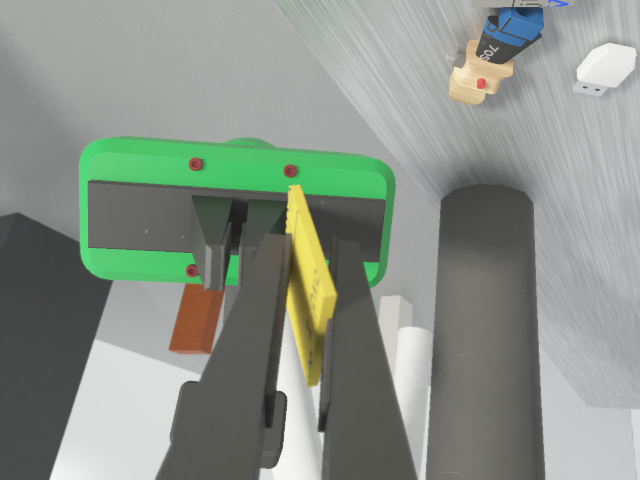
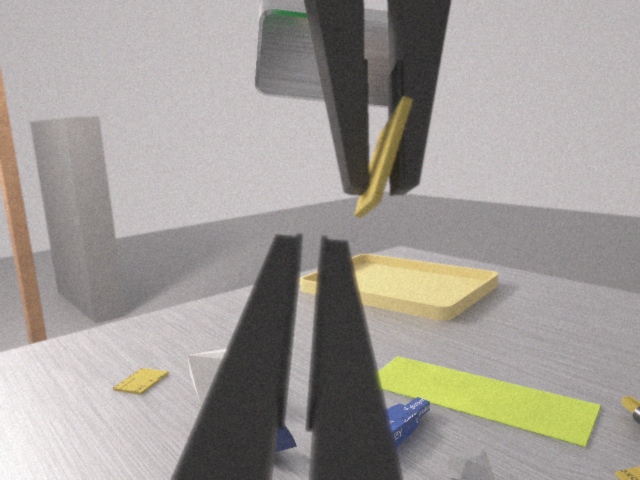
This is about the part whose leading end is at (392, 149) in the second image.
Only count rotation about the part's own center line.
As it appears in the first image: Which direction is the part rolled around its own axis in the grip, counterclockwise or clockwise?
counterclockwise

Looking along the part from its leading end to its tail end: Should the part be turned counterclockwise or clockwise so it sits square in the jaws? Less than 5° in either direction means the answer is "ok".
counterclockwise

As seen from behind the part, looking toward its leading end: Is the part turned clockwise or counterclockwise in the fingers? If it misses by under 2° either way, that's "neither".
counterclockwise

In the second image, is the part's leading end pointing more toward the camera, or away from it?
toward

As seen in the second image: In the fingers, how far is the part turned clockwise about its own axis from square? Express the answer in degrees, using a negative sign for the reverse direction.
18
